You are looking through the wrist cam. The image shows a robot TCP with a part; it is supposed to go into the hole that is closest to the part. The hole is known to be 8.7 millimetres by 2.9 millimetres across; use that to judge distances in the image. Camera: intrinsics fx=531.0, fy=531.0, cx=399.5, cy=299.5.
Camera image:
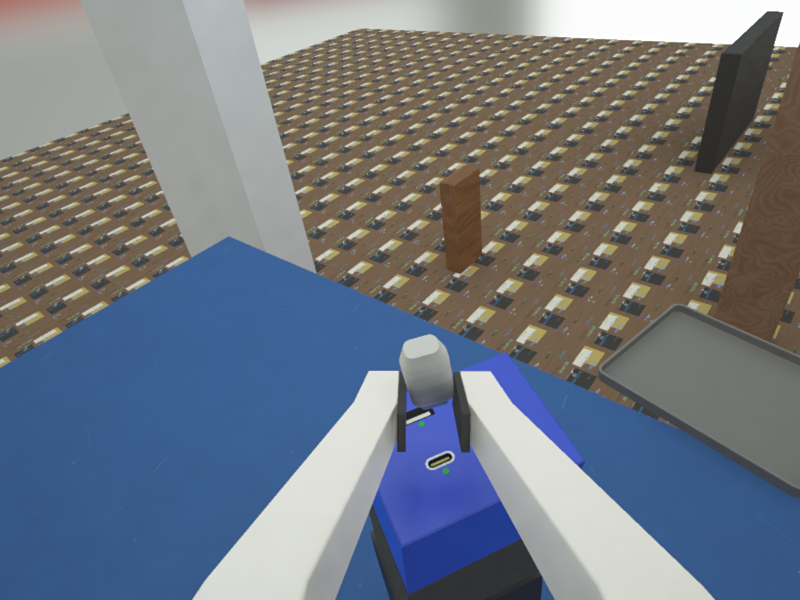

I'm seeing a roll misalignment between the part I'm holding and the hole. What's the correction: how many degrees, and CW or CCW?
12° CCW
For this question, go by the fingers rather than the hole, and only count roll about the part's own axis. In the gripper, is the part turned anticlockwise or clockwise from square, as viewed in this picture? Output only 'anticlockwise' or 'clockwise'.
anticlockwise
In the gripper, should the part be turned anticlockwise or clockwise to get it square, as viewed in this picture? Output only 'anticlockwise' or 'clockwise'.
clockwise
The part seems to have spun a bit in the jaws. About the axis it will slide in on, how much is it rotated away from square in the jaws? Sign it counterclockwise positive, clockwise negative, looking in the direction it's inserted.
13°
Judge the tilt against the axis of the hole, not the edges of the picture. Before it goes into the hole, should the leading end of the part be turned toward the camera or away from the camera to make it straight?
toward
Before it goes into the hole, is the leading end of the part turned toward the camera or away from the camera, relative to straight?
away
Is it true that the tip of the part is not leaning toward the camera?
Yes
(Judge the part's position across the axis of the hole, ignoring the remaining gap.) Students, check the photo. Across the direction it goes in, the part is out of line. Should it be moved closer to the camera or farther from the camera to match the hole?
Closer
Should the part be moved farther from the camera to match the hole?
No
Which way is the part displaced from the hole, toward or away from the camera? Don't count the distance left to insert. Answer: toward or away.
away
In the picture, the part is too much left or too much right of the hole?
Too much left
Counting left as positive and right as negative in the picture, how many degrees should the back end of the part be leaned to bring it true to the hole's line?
-7°
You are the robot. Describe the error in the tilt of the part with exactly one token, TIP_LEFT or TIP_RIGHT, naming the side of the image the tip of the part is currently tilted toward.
TIP_RIGHT
